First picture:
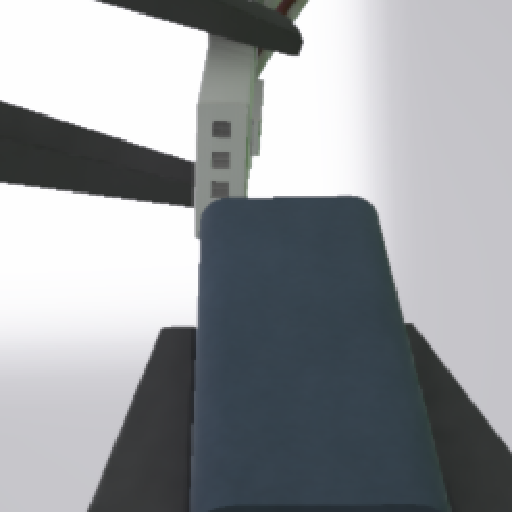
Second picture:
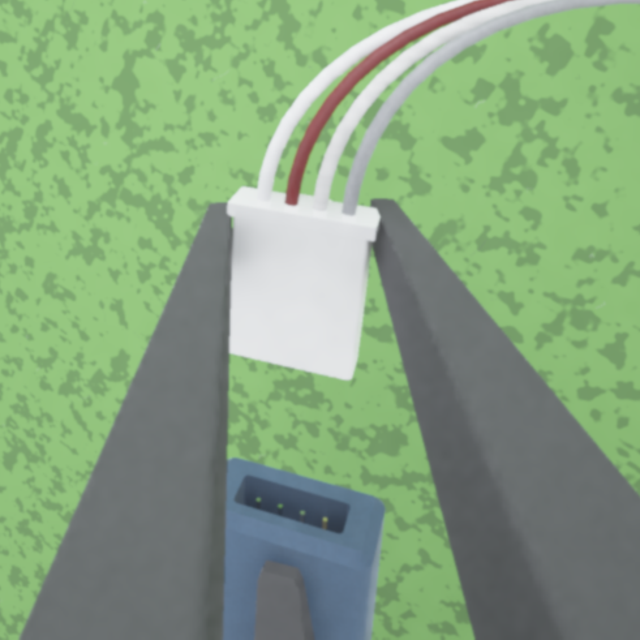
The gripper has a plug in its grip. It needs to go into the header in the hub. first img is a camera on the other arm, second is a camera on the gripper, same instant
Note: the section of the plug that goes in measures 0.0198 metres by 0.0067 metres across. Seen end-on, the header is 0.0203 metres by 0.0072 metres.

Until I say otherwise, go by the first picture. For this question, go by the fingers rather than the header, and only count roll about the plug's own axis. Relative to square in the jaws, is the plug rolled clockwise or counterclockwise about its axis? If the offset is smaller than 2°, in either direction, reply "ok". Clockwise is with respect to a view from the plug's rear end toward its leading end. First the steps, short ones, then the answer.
Across its leading end, its midline runs from [194, 173] to [246, 176]
Square in the fingers, that would run from [195, 167] to [245, 183]
So it's rolled about 16° clockwise
Answer: Clockwise

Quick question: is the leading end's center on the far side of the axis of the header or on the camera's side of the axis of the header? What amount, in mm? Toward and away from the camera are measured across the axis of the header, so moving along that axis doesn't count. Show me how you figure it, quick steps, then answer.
The first picture: leading end at [220, 175], header at [279, 329]
The second picture: leading end at [291, 355], header at [291, 503]
Let g be the gap along the axis, d the offset away from the first picture's camera, and s the offset to the right in the first picture
s ≈ -6.0 mm
In the first picture it looks 20.2 mm out along the axis: 0.54 g - 0.84 d - 0.04 s = 20.2
In the second picture it looks 21.0 mm out along the axis: 0.7 g + 0.2 d + 0.69 s = 21.0
Solving: g = 36.1 mm, d = -0.6 mm
Answer: 0.6 mm to the camera's side

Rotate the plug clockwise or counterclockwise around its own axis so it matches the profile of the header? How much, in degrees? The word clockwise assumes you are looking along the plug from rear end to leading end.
3° clockwise

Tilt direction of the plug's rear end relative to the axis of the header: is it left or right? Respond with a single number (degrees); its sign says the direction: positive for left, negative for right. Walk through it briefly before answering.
Leading end at [220, 175]
20 mm back along its center line: [229, 110]
If it were straight, that would be at [220, 115]
The difference has a component of 8.9 px right
At about 7.08 px/mm, that's 8.9 / 7.08 = 1.3 mm
Its rear end leans asin(1.3 / 20) = 4° that way, so its leading end points left
Answer: -4
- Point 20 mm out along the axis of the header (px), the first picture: [272, 236]
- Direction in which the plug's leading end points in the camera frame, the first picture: [-0.08, 0.56, -0.82]
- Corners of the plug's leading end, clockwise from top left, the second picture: [237, 331], [357, 358], [350, 382], [224, 352]
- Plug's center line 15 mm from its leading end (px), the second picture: [299, 269]
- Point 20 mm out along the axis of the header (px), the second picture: [295, 414]
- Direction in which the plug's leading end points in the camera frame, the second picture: [-0.05, 0.94, 0.33]
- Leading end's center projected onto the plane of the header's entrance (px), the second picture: [283, 528]
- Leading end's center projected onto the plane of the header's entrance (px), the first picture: [220, 327]
